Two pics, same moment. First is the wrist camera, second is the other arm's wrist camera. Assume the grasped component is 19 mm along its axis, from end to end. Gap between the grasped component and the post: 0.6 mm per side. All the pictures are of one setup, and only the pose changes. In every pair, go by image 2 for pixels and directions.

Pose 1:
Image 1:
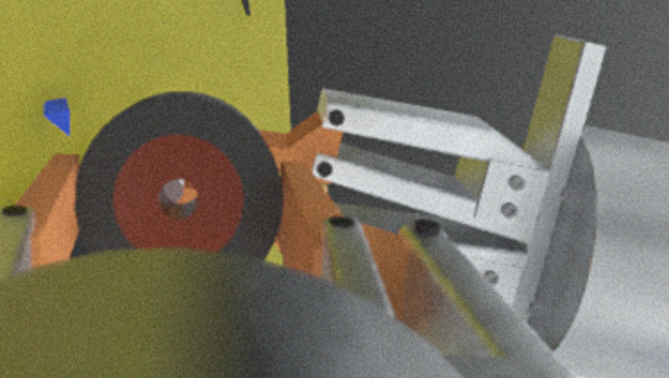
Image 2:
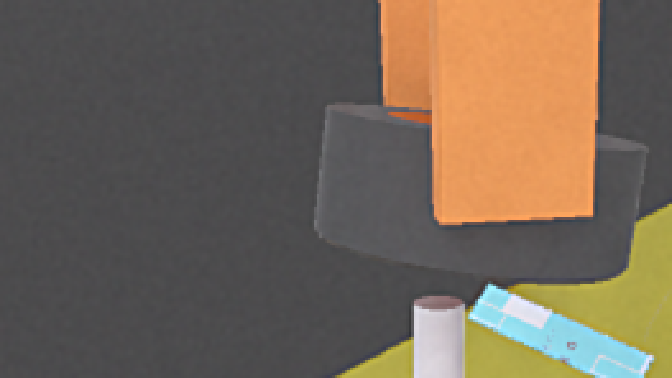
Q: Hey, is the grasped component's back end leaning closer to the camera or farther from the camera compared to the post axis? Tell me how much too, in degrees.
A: Farther, 3.4°
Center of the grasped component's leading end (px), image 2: (470, 248)
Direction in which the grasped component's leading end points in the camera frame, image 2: [-0.12, 0.97, 0.21]

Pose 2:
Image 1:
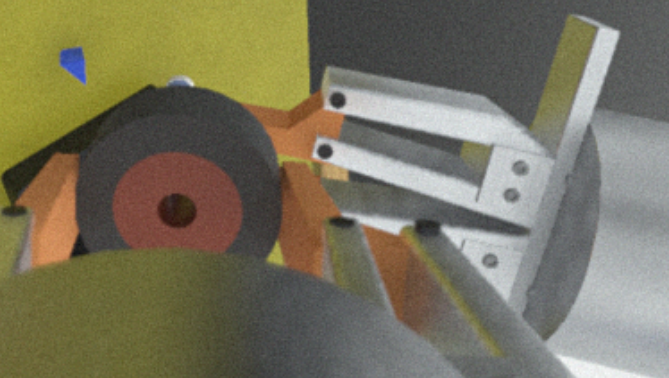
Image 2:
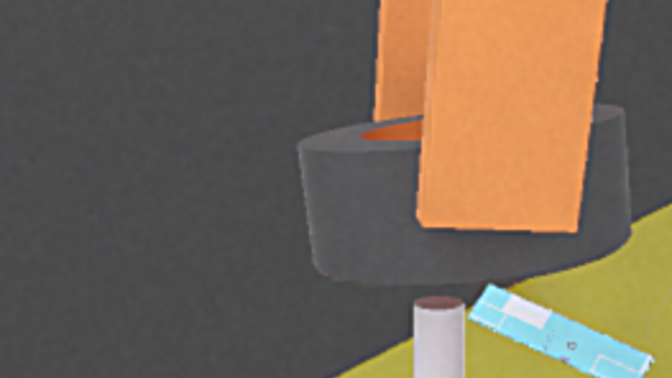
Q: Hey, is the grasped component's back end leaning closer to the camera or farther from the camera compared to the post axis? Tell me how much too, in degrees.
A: Farther, 1.3°
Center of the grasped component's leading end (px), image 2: (472, 248)
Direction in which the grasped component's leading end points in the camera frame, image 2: [0.10, 0.96, 0.24]

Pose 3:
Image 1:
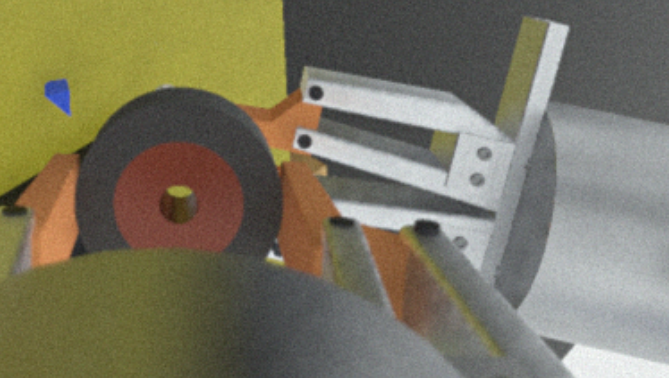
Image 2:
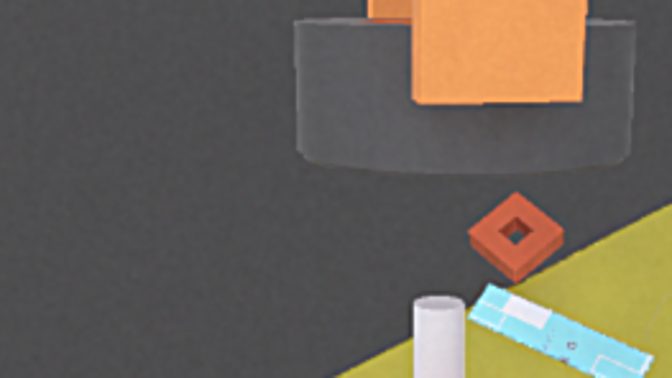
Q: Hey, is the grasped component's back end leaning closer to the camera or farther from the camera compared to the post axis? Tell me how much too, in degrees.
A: Farther, 0.5°
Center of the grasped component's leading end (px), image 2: (463, 153)
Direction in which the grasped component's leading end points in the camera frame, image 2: [0.00, 0.97, 0.26]

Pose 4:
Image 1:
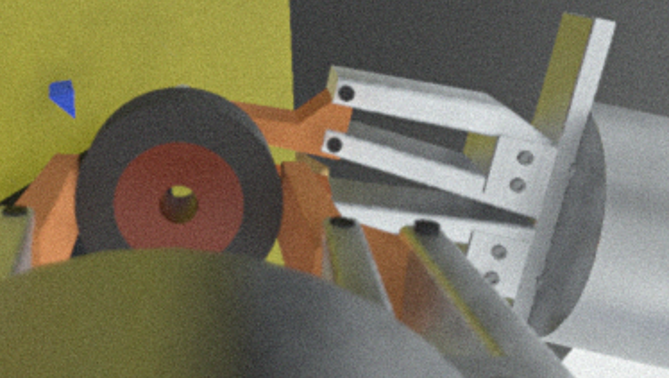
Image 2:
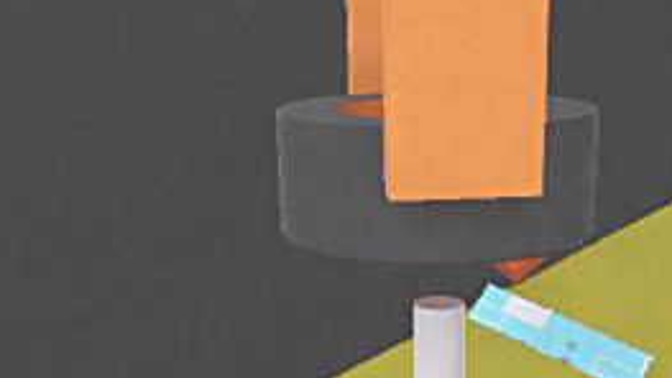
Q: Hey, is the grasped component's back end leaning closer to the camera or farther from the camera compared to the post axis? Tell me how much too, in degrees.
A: 0.0°
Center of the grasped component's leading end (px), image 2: (438, 229)
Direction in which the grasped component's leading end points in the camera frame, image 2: [0.00, 0.96, 0.27]

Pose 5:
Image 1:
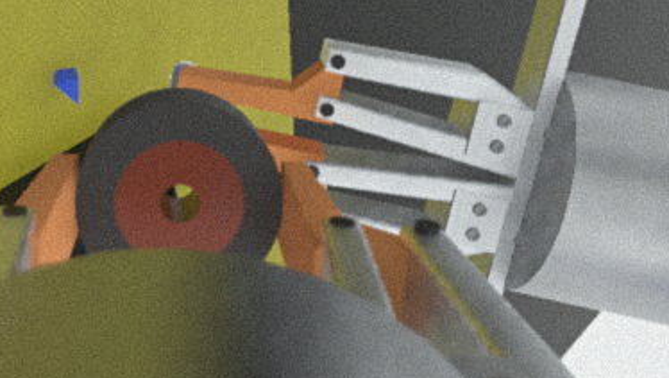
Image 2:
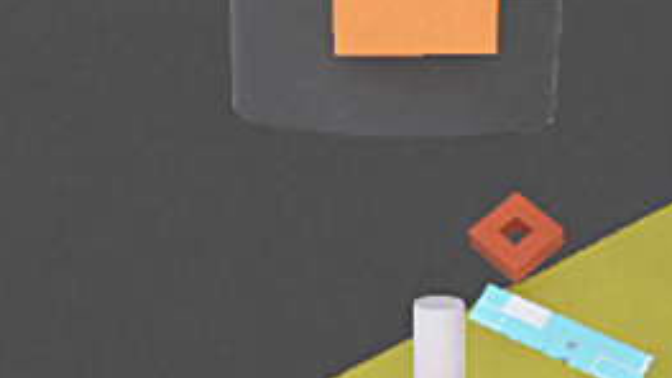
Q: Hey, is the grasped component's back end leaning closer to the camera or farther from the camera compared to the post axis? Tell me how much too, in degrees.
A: Closer, 2.4°
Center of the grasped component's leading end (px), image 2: (394, 113)
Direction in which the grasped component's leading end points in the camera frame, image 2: [-0.04, 0.95, 0.31]
